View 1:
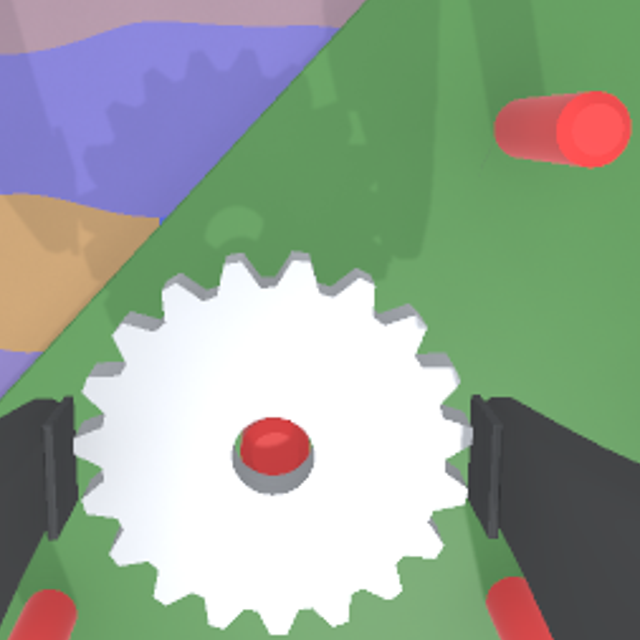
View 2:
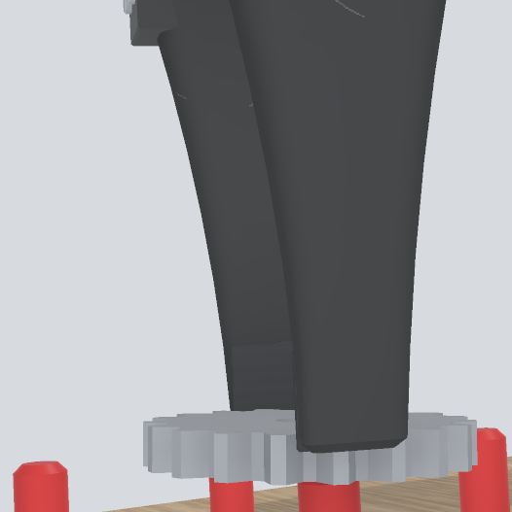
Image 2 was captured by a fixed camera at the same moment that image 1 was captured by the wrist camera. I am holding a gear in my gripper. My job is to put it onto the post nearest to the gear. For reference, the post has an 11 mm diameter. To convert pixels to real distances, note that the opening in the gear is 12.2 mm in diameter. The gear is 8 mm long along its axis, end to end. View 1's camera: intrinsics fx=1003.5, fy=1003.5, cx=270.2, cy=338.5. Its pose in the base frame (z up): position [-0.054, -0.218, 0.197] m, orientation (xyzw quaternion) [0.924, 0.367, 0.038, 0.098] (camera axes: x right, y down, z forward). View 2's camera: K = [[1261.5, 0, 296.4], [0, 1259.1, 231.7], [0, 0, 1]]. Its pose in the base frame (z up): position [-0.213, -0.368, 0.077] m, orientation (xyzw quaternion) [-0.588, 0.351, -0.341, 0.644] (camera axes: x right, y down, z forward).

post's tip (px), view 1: x=275, y=455
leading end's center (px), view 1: x=273, y=438
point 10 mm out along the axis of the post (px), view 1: x=275, y=477
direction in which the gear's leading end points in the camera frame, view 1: [0.01, -0.25, 0.97]
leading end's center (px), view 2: x=309, y=463
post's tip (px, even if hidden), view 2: x=327, y=470
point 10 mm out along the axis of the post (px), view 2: x=324, y=413
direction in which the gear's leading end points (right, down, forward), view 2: [0.01, 1.00, -0.07]
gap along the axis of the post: 1.5 mm
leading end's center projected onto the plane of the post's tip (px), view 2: x=310, y=471
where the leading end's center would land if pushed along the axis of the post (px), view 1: x=273, y=435
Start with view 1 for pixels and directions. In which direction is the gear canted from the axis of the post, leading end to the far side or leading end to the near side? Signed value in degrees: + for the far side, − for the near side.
-3
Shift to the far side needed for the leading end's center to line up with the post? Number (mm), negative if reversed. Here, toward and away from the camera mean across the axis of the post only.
+3.2
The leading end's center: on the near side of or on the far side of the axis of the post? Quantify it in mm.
near side, 3.2 mm
